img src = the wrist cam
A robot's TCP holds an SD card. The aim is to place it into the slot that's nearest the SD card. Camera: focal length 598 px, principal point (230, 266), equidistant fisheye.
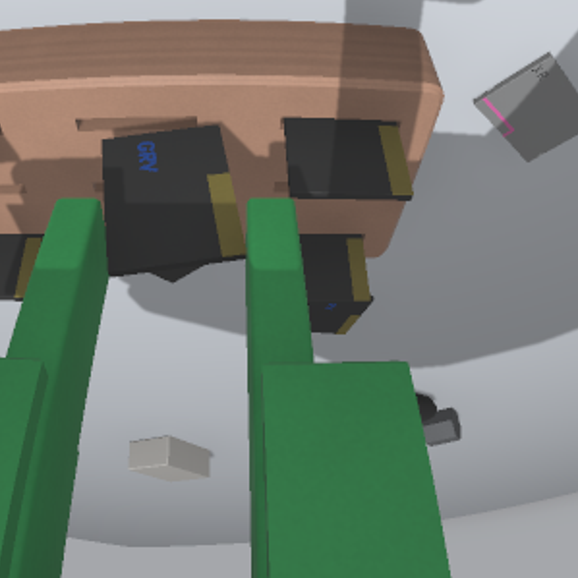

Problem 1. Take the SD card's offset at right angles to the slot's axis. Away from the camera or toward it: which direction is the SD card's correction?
Away from the camera.
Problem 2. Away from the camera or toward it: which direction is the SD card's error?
Toward the camera.
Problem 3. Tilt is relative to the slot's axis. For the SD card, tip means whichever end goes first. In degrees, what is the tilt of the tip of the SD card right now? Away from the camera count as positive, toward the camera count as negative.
+2°
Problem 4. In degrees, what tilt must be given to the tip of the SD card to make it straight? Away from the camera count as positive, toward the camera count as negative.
-2°
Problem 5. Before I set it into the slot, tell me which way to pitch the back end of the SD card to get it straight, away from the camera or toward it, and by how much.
Away from the camera by 2°
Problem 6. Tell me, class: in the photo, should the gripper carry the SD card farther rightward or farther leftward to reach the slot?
It should carry it farther leftward.
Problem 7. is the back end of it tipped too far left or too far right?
right
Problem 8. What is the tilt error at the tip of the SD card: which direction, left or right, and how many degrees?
Left, 9°
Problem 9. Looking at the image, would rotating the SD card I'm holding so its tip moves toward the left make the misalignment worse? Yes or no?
Yes
